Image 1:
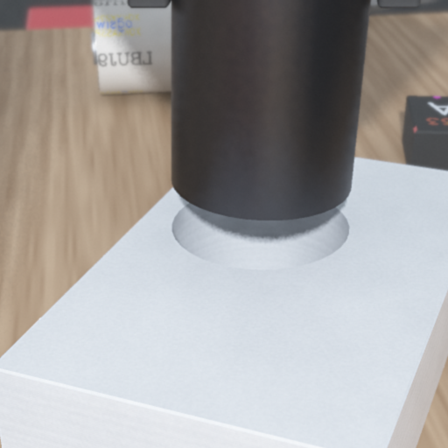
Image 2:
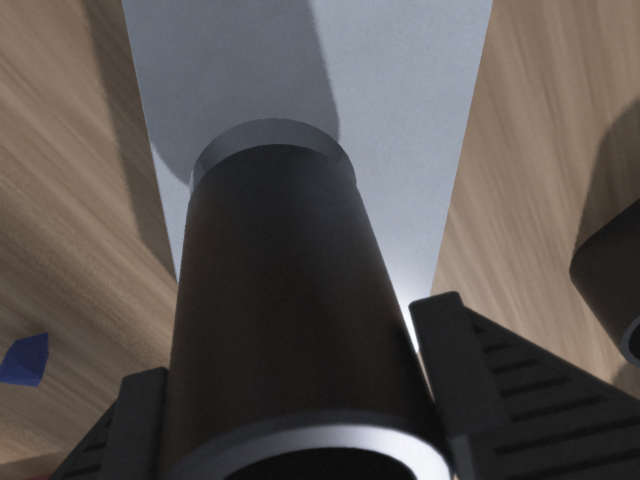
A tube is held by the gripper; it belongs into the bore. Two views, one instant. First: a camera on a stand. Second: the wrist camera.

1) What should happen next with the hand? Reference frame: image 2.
It's lined up and straight, so push it straight in.
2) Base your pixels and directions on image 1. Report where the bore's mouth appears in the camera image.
(260, 225)
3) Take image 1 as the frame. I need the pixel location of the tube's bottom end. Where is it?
(261, 180)
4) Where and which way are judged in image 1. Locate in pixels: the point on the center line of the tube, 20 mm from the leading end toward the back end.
(265, 89)
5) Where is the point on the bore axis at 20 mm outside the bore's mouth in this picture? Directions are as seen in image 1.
(261, 139)
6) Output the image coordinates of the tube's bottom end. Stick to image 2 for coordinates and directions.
(276, 223)
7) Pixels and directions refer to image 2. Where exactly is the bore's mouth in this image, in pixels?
(274, 194)
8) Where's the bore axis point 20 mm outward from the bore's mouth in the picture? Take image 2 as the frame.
(278, 249)
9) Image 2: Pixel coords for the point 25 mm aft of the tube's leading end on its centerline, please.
(286, 303)
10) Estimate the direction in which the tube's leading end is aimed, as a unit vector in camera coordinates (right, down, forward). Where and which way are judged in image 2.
[-0.14, -0.61, 0.78]
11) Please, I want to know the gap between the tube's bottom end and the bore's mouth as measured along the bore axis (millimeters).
11
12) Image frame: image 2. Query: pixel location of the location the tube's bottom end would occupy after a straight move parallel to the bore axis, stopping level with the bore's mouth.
(274, 195)
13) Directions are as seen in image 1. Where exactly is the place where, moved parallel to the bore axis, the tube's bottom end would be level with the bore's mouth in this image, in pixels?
(260, 225)
